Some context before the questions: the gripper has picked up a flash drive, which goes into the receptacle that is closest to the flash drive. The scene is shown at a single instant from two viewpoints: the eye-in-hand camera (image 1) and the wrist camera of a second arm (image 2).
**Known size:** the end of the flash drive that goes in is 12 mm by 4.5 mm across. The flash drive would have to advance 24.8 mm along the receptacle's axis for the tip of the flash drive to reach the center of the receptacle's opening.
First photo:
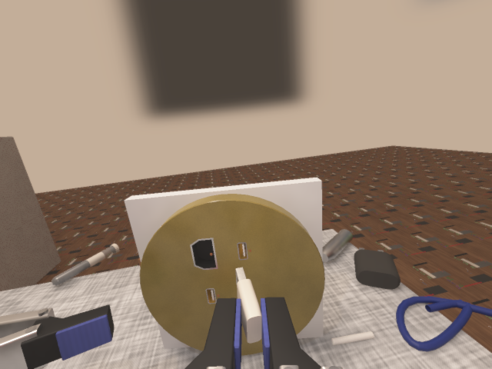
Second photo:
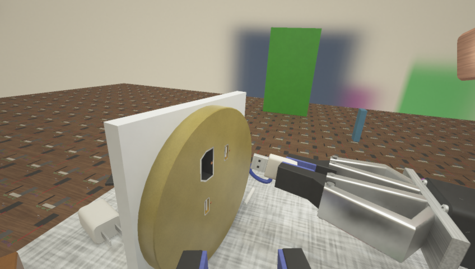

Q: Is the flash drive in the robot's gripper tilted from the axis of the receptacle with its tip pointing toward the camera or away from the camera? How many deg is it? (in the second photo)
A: Toward, 15.6 degrees
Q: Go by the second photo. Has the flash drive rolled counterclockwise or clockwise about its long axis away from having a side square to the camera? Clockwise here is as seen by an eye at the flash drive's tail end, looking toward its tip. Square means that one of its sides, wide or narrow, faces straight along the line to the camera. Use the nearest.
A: Counterclockwise
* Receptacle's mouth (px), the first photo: [242, 251]
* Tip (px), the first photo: [239, 275]
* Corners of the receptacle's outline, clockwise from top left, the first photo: [237, 243], [245, 243], [247, 258], [239, 259]
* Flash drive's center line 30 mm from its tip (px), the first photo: [252, 322]
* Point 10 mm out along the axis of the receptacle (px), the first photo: [242, 259]
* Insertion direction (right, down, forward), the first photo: [0.00, -0.26, 0.96]
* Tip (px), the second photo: [252, 160]
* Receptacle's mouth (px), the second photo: [226, 152]
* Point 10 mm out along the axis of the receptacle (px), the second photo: [236, 155]
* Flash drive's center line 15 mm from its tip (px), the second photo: [270, 166]
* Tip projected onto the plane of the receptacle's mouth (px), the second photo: [225, 153]
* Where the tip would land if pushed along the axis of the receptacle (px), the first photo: [240, 251]
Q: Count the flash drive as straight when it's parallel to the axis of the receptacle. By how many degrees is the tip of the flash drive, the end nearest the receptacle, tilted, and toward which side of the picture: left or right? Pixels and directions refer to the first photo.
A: 14.4° to the left
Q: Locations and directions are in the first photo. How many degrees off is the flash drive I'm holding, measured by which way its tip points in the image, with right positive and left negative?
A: -14.4°
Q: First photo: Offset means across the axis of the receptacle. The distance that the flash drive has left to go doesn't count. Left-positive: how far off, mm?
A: 1.4 mm
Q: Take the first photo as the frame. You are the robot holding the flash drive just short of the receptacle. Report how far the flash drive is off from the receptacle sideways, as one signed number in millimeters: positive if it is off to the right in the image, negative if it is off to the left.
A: -1.4 mm
